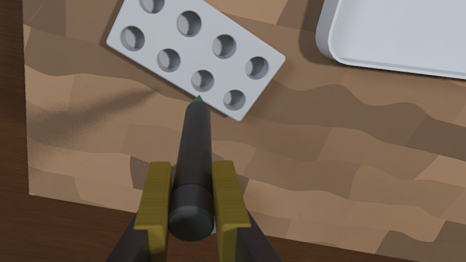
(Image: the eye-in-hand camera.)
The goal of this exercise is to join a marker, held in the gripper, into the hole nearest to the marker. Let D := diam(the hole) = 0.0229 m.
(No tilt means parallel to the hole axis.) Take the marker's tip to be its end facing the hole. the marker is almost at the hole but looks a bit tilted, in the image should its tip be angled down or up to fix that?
its tip should be angled down.
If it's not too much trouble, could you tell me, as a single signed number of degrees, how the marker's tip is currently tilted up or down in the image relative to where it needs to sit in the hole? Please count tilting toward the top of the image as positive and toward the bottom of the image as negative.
+2°
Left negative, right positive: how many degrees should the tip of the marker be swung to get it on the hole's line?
-2°
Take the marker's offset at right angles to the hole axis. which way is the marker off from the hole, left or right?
left
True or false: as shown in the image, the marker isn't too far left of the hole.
False
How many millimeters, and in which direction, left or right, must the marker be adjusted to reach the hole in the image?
4 mm, right
